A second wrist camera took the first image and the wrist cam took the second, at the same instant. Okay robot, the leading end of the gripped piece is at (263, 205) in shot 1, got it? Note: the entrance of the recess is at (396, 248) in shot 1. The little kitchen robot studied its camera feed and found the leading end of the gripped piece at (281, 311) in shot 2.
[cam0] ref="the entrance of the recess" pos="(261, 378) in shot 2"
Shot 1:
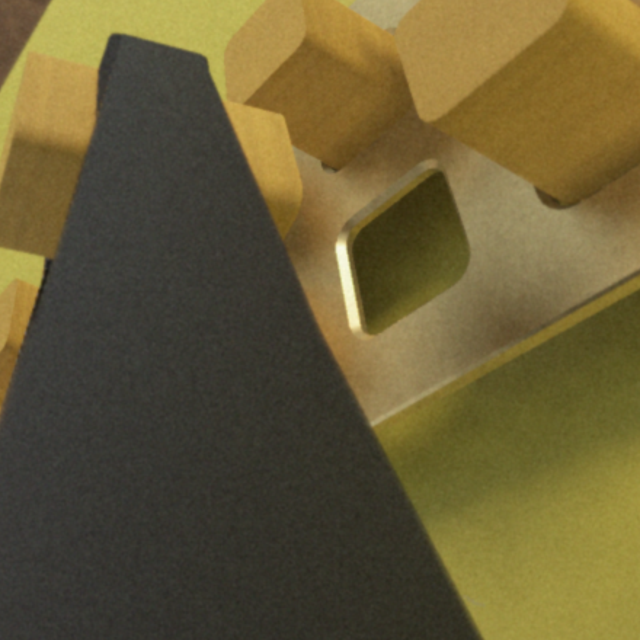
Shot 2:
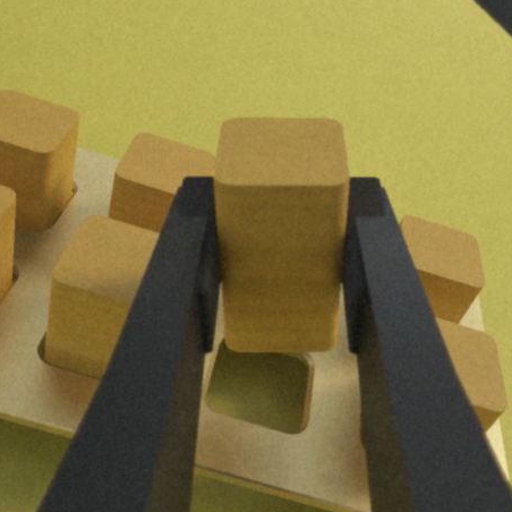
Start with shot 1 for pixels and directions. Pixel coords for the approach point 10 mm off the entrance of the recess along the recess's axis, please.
(345, 221)

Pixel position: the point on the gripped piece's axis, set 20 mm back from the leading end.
(122, 172)

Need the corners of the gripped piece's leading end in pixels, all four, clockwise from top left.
(281, 106), (306, 199), (244, 309), (229, 211)

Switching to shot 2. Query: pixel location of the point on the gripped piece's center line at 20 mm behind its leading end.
(281, 227)

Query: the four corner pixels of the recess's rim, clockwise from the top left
(223, 328), (312, 354), (302, 433), (203, 405)

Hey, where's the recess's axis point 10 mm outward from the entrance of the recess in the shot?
(273, 348)

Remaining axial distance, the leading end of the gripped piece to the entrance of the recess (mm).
23.4 mm

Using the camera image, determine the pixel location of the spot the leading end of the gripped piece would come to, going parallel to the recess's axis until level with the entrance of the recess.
(250, 385)

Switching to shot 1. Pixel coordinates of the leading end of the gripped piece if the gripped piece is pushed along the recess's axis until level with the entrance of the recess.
(390, 269)

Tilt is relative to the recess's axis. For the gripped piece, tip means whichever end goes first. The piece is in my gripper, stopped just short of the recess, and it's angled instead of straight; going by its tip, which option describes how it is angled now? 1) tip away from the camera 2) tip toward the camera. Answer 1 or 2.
2

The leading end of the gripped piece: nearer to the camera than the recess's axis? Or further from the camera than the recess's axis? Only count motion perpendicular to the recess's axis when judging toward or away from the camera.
Nearer

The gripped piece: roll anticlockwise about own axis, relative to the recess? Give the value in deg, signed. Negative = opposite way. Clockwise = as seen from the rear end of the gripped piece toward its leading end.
7

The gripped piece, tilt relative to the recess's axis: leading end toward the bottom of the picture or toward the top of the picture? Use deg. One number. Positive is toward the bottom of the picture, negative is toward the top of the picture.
-13

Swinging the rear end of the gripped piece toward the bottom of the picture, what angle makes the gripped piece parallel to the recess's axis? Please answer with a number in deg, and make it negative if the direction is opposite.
-13

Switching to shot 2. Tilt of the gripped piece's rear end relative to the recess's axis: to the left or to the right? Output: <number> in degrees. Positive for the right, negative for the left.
-16

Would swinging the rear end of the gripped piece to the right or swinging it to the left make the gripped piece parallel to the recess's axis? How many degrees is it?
16° right

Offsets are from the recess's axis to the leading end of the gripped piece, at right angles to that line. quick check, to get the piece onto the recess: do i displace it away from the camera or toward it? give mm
away from the camera, 2.9 mm
